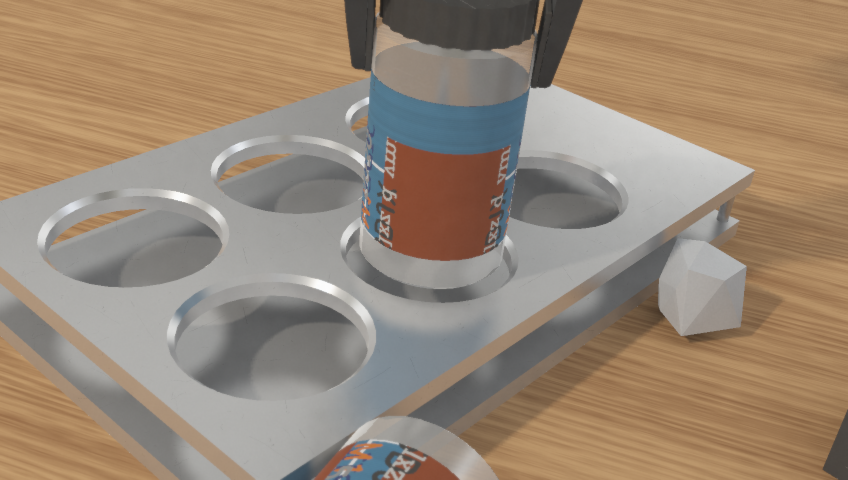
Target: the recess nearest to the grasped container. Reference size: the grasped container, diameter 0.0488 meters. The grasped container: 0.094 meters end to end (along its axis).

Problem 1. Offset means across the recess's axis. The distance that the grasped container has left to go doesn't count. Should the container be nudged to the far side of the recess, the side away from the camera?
Yes
